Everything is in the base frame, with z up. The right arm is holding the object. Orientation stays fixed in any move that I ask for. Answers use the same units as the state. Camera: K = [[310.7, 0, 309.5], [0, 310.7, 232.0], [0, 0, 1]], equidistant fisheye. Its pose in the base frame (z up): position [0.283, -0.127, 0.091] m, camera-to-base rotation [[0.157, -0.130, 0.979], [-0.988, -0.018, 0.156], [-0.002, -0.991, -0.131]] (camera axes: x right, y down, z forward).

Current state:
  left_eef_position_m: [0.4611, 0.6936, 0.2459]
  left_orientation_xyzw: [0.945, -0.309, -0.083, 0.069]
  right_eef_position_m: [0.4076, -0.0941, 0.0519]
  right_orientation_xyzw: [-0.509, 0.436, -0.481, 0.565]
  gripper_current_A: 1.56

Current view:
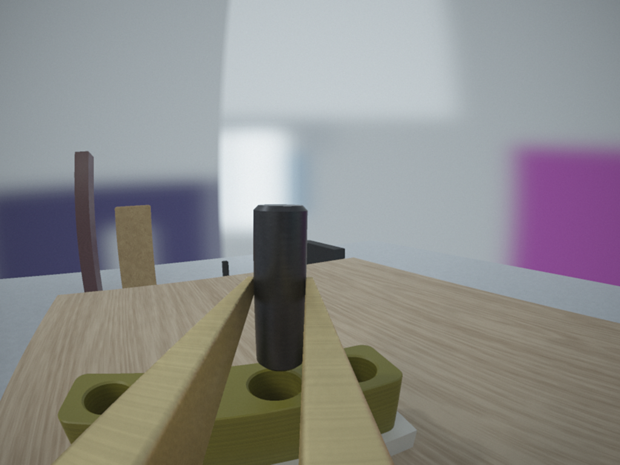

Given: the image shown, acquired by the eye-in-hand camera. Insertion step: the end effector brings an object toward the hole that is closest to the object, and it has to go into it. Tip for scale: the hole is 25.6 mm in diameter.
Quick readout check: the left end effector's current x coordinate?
0.4611 m
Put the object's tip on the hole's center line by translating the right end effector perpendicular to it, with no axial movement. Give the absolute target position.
[0.4033, -0.0923, 0.0519]
